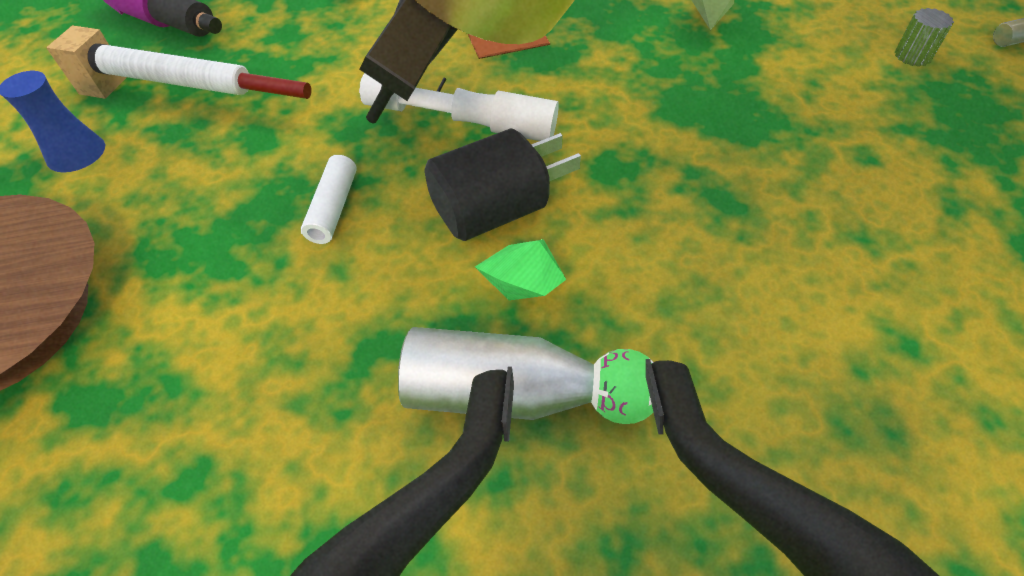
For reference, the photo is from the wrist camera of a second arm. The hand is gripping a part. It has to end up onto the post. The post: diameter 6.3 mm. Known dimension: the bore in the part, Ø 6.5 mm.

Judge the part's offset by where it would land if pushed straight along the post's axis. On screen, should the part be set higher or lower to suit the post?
lower
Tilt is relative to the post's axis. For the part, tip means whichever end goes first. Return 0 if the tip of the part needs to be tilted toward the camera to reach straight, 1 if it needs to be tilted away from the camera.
1
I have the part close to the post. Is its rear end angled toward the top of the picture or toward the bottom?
Bottom
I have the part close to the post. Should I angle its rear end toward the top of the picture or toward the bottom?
Top
